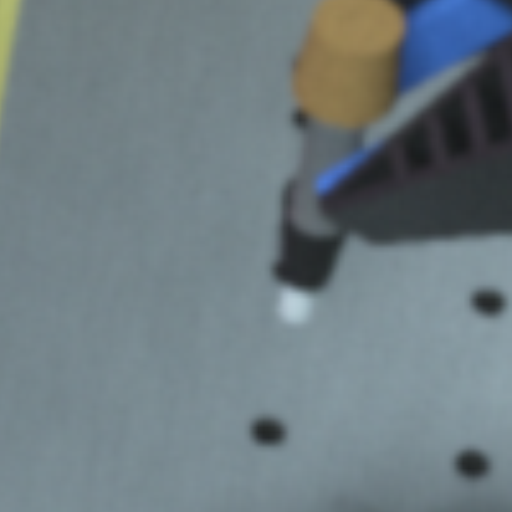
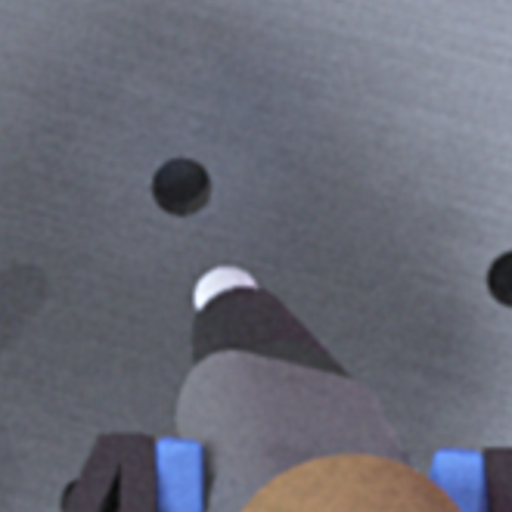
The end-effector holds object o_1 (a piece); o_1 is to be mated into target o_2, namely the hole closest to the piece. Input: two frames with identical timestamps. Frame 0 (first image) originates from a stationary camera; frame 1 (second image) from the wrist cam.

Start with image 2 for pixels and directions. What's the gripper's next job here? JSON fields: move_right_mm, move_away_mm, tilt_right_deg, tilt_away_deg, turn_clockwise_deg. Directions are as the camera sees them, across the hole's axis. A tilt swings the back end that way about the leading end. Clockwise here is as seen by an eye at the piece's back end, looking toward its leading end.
{"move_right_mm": -1.3, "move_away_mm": -1.0, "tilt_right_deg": -4, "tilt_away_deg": -2, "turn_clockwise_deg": 0}
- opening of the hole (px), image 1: (268, 431)
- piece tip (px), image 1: (296, 311)
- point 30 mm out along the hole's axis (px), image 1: (300, 287)
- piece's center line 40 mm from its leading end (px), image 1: (345, 81)
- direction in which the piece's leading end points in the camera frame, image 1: [-0.03, 0.61, 0.79]
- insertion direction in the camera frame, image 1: [-0.02, 0.55, 0.84]
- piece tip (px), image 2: (226, 296)
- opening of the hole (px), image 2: (181, 187)
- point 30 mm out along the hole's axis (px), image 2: (210, 321)
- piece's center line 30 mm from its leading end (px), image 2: (313, 496)
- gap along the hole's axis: 23 mm
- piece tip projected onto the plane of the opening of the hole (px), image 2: (201, 196)
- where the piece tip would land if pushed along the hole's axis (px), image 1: (271, 421)
